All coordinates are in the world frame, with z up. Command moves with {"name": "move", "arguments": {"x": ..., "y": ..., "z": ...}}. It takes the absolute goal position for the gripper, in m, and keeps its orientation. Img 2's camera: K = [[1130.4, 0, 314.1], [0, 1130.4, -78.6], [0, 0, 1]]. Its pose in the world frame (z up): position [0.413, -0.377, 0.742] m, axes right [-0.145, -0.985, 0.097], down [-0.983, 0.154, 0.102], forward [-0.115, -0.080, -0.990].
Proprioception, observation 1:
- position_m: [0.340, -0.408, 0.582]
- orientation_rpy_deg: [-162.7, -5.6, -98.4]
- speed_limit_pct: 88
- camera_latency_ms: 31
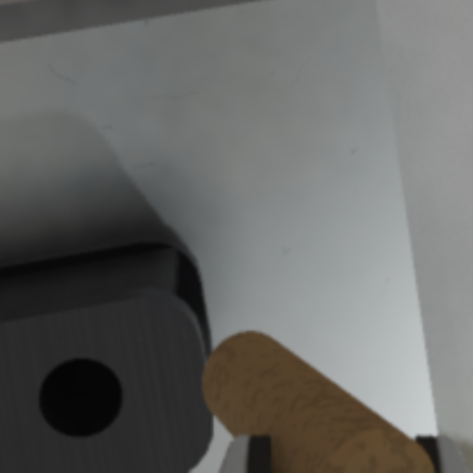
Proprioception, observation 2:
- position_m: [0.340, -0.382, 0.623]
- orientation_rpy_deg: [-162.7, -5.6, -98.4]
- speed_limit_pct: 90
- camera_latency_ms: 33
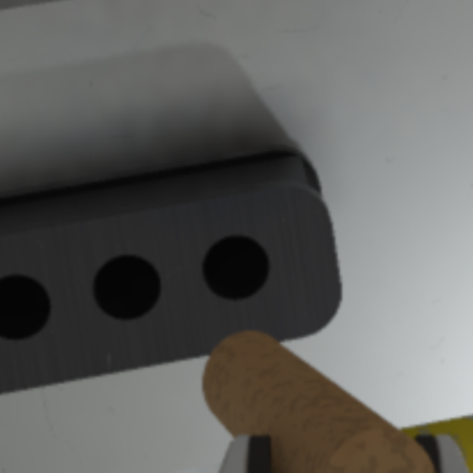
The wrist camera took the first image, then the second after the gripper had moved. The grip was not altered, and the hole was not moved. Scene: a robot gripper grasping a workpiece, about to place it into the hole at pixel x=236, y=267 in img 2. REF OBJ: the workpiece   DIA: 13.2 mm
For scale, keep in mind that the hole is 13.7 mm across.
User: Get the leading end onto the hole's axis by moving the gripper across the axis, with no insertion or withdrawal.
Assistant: {"name": "move", "arguments": {"x": 0.329, "y": -0.381, "z": 0.623}}
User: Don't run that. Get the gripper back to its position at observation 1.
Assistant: {"name": "move", "arguments": {"x": 0.340, "y": -0.408, "z": 0.582}}
